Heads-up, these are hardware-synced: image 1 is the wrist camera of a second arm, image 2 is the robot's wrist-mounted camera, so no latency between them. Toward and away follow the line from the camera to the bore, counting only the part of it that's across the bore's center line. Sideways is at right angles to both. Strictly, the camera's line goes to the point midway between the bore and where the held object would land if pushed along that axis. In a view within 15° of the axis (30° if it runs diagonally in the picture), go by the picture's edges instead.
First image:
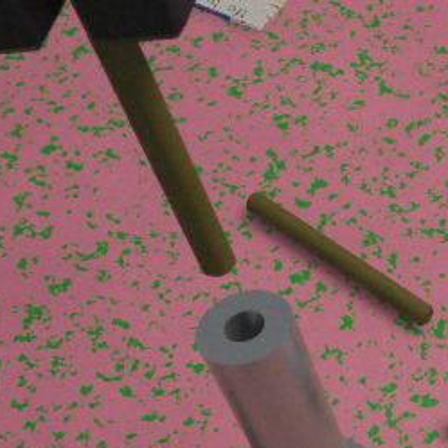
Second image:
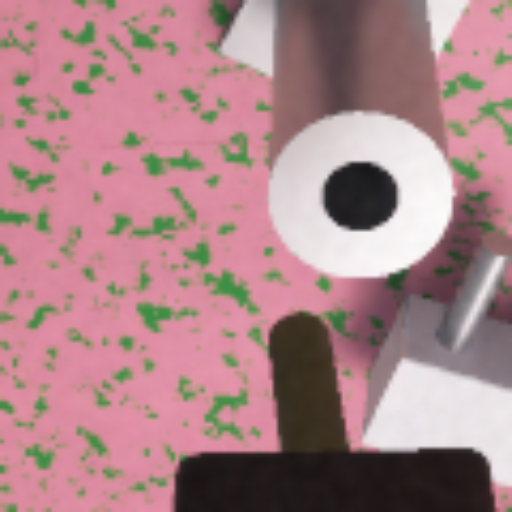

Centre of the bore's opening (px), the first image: [244, 326]
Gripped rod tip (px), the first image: [220, 267]
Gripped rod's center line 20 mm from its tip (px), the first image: [170, 161]
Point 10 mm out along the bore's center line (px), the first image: [225, 287]
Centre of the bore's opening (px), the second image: [360, 196]
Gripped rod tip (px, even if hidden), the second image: [298, 336]
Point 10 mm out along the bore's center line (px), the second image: [363, 244]
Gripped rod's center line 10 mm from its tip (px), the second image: [306, 390]
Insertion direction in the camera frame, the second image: [-0.04, -0.36, 0.93]
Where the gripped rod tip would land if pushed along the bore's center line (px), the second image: [299, 233]
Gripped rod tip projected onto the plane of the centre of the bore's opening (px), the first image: [259, 350]
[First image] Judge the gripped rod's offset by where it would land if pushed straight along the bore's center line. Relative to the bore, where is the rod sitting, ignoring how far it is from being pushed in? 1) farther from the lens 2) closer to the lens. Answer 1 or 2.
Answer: 2
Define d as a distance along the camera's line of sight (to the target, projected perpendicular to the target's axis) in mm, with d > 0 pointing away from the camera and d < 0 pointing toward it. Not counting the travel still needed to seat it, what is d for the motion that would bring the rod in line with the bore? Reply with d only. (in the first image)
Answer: 7
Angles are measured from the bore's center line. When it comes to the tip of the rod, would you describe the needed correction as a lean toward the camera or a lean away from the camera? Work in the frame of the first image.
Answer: Away
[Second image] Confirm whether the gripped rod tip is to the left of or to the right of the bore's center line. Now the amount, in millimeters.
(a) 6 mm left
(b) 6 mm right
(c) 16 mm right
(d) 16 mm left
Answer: a
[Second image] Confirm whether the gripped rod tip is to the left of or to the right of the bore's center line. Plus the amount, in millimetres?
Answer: Left, 6 mm
